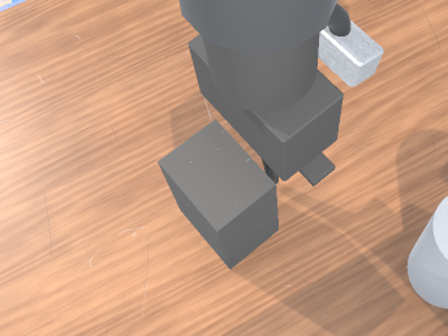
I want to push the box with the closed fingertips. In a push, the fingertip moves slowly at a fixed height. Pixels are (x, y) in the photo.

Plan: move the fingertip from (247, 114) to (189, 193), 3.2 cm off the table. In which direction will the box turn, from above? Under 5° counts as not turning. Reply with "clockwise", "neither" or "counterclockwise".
counterclockwise
